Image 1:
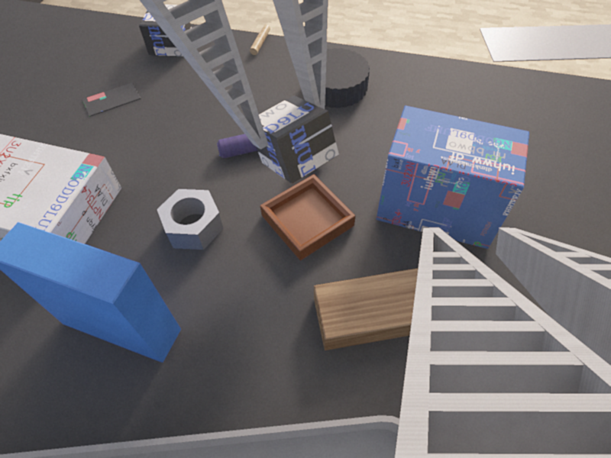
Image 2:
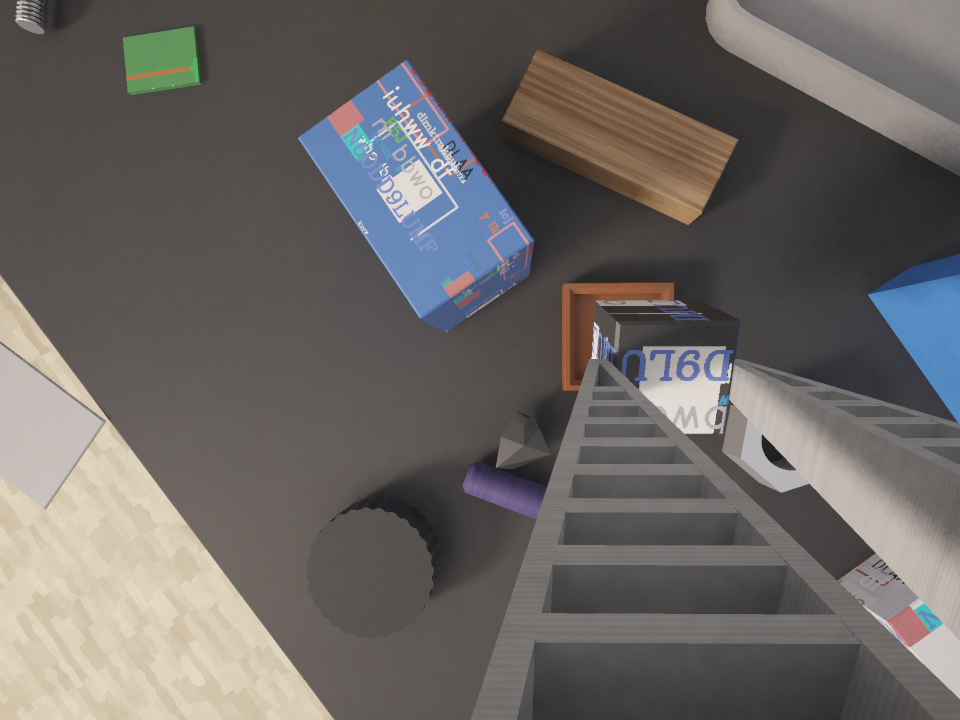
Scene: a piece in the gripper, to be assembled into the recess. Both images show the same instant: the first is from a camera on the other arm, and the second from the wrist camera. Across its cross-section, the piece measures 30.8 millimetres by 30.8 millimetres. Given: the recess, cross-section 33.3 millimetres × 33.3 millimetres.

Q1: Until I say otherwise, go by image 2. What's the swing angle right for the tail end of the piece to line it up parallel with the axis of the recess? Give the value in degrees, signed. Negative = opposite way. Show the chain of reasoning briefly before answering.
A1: Leading end at (642, 349)
20 mm back along its center line: (663, 370)
If it were straight, that would be at (660, 346)
The difference has a component of 3.9 px right
At about 3.79 px/mm, that's 3.9 / 3.79 = 1.0 mm
Its tail end leans asin(1.0 / 20) = 3° that way, so its leading end points left
Answer: -3
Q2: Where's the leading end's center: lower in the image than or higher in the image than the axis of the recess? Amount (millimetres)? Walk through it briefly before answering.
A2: Leading end at (642, 349), recess at (619, 336)
Gap along the axis ≈ 37.8 mm
Pushed straight in, it lands at (617, 354)
Its miss has a component of 17.6 px toward the bottom of the picture
Scale that way ≈ 2.63 px/mm
Offset = 17.6 / 2.63 = 6.7 mm
Answer: Lower, 6.7 mm
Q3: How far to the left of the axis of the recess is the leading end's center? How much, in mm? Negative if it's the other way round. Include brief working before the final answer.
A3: Leading end at (642, 349), recess at (619, 336)
Gap along the axis ≈ 37.8 mm
Pushed straight in, it lands at (617, 354)
Its miss has a component of 2.1 px left
Scale that way ≈ 2.68 px/mm
Offset = 2.1 / 2.68 = 0.8 mm
Answer: 0.8
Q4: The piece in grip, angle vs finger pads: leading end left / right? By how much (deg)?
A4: 0°
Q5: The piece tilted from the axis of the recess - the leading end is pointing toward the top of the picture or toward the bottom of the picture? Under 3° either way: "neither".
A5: Up
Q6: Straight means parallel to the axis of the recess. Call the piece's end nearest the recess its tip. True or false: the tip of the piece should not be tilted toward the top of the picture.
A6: True
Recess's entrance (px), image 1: (307, 210)
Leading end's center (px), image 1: (300, 160)
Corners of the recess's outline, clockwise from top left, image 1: (268, 206), (312, 180), (346, 214), (301, 242)
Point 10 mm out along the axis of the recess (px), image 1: (307, 200)
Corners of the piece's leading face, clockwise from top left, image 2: (597, 303), (695, 302), (684, 393), (591, 393)
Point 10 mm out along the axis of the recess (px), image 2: (625, 334)
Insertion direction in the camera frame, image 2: [0.07, 0.02, 1.00]
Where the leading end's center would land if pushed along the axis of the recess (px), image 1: (301, 202)
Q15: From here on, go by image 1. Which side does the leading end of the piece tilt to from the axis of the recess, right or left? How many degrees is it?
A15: Right, 13°
